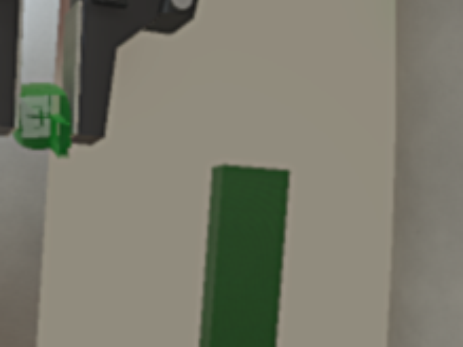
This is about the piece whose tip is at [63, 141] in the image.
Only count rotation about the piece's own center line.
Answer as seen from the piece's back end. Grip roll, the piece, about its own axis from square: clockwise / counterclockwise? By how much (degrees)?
10° clockwise
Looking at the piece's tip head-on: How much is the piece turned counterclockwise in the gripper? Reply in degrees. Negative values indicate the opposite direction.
10
